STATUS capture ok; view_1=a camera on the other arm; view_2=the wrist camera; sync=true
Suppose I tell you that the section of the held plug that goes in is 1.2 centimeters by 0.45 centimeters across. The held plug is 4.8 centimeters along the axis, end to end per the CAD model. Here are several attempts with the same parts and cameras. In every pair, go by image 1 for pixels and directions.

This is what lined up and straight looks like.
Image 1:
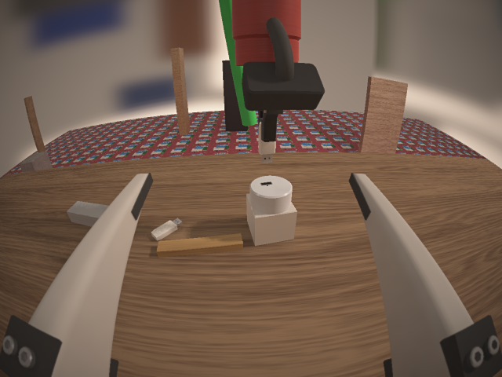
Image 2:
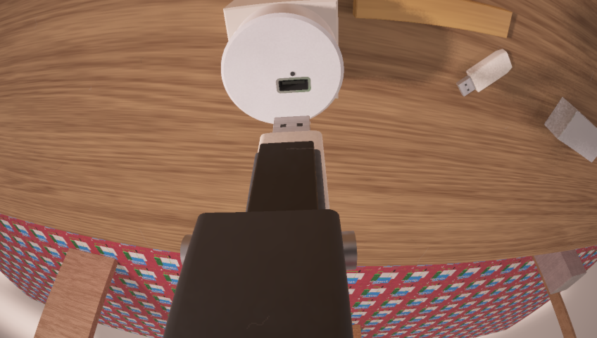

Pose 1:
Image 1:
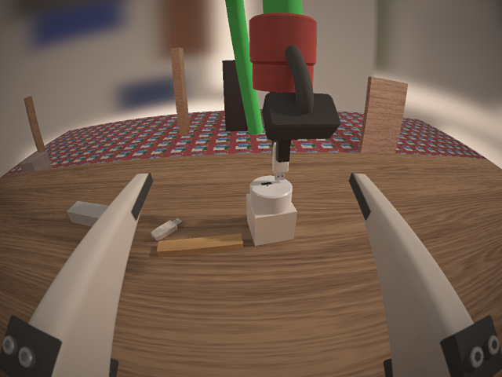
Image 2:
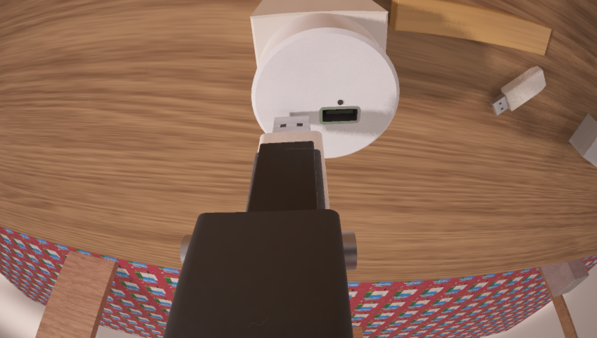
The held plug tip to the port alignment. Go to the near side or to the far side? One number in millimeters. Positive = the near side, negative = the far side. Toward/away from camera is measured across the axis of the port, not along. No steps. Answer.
4.4
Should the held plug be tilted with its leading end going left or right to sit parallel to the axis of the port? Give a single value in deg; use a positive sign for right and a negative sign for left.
0
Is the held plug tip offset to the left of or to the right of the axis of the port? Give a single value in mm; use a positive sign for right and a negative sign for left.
16.3
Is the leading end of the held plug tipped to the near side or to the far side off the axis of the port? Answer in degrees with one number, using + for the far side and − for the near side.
0
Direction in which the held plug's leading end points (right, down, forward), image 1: [0.02, 0.85, 0.52]

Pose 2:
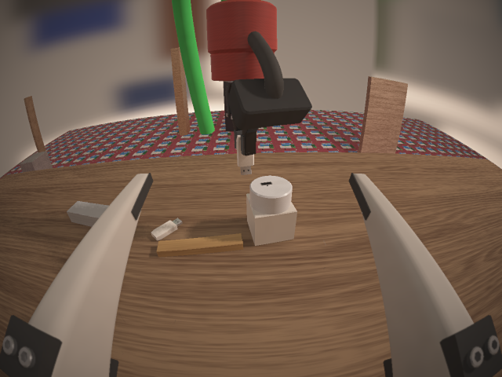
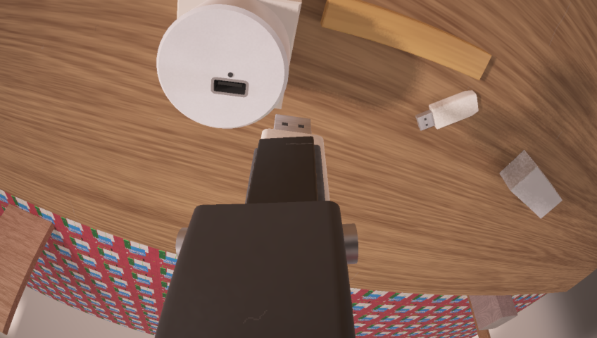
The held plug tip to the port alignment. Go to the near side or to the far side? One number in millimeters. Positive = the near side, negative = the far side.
-4.0
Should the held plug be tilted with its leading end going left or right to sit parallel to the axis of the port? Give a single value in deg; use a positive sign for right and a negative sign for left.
0
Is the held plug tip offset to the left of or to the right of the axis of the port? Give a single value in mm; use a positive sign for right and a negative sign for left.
-24.7
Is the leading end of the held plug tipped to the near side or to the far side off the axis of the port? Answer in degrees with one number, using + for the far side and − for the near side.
0
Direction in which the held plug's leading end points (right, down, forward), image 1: [0.02, 0.85, 0.52]

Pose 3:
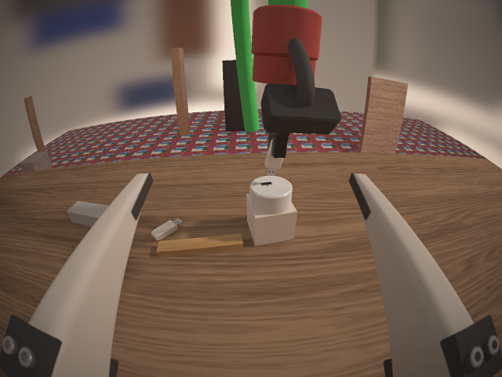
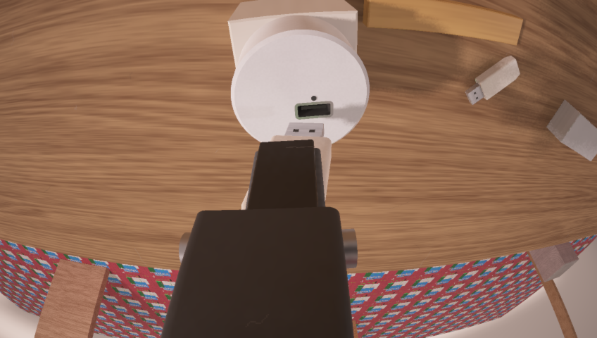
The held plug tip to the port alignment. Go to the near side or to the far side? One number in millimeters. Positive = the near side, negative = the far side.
0.8
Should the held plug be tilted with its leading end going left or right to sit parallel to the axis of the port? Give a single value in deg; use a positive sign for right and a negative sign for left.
14
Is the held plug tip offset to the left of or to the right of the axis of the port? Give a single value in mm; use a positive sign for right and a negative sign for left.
3.8
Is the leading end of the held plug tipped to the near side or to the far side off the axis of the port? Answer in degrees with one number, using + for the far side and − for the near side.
1
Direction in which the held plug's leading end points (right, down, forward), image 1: [-0.22, 0.81, 0.55]
